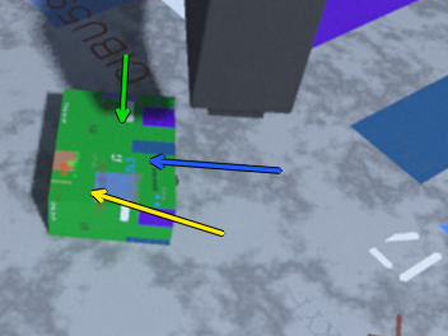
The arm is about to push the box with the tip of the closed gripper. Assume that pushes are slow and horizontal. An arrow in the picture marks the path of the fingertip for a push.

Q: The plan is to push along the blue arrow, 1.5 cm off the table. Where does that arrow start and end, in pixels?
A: From (279, 170) to (152, 160)

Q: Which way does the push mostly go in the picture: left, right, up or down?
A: left

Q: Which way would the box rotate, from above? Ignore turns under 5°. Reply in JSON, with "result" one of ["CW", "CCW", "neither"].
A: {"result": "neither"}
